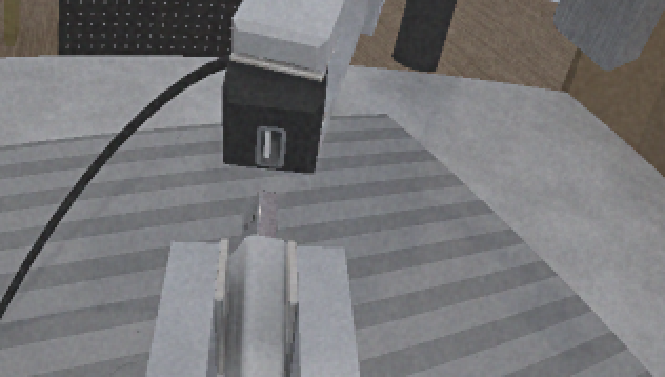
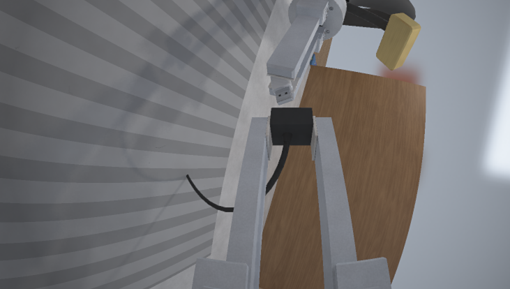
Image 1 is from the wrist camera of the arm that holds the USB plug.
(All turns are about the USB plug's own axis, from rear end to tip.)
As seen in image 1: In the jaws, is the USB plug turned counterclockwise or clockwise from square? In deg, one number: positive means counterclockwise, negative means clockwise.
-19
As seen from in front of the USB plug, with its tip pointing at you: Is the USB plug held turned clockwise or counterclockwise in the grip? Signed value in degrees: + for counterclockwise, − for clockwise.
19
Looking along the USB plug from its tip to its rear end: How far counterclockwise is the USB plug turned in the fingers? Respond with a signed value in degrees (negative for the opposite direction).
19
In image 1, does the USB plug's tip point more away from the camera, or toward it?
Away
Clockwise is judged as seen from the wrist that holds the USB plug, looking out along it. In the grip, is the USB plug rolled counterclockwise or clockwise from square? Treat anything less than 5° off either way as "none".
Clockwise
